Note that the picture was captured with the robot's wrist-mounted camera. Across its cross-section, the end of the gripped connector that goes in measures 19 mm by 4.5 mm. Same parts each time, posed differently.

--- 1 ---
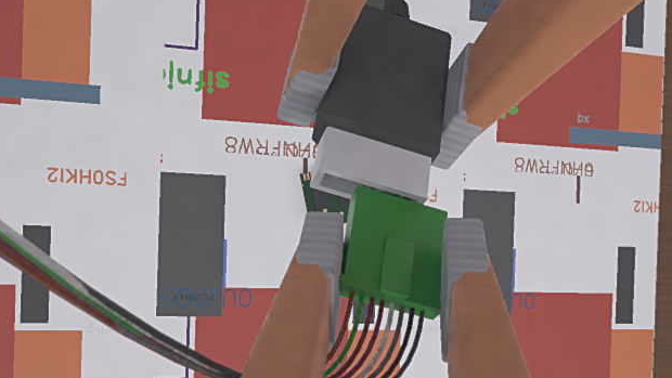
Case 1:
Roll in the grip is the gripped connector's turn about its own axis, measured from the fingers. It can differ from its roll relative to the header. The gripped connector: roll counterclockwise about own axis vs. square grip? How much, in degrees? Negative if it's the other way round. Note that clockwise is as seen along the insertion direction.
-19
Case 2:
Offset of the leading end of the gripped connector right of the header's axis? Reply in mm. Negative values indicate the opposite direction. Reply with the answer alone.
6.4
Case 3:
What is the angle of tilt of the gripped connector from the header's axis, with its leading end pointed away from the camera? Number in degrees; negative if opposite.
0
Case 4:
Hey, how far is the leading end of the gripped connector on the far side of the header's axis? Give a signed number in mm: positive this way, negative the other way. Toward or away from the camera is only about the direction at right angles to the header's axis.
1.9
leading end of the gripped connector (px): (399, 203)
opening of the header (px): (368, 192)
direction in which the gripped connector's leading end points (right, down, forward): [0.13, -0.87, 0.48]
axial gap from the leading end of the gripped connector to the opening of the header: 0.2 mm

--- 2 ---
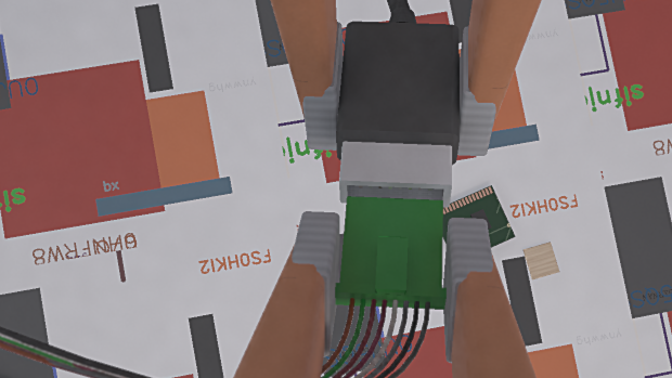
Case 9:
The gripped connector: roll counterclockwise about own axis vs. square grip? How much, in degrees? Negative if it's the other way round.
0
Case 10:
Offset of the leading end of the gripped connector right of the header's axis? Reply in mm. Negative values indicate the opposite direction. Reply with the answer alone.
0.0
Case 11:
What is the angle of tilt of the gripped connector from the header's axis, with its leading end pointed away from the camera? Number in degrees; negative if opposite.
0
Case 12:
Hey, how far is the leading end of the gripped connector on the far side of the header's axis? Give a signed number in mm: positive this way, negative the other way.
0.0
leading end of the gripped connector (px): (394, 203)
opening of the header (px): (395, 194)
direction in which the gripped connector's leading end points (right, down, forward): [0.06, -0.85, 0.52]
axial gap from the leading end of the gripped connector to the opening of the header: 2.4 mm
